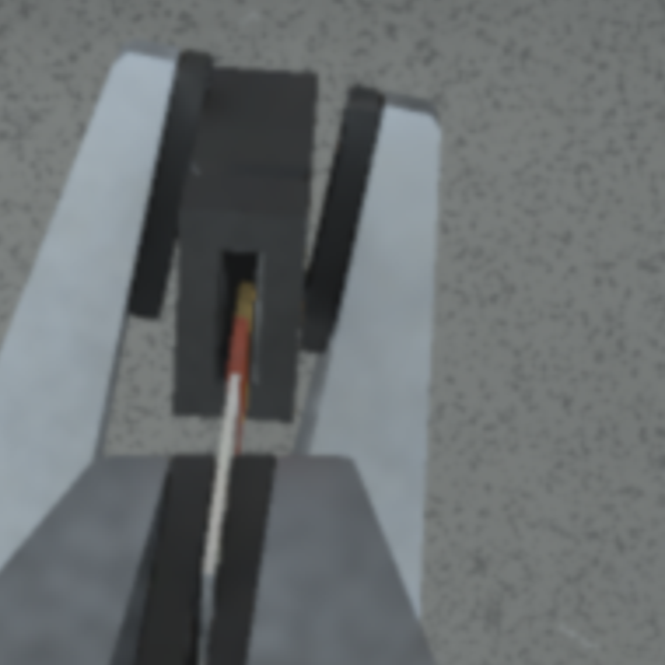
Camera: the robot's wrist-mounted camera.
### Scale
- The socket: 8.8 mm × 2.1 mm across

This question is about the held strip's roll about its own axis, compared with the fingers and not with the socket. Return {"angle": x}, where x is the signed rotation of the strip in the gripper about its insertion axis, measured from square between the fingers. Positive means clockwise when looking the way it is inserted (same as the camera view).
{"angle": 4.3}

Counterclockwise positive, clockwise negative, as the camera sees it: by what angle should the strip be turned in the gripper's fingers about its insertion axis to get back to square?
4.3°
